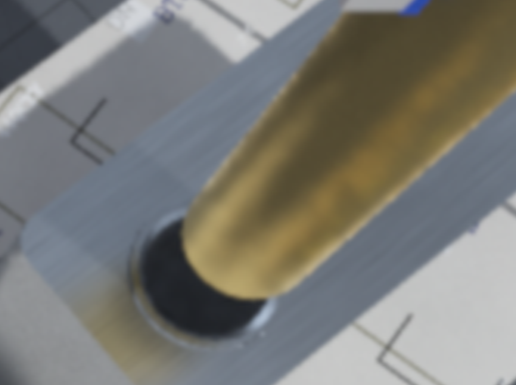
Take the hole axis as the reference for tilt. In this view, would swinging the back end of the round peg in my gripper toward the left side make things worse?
Yes

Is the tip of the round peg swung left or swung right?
It's swung right.

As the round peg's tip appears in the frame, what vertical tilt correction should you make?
Tip tilted up
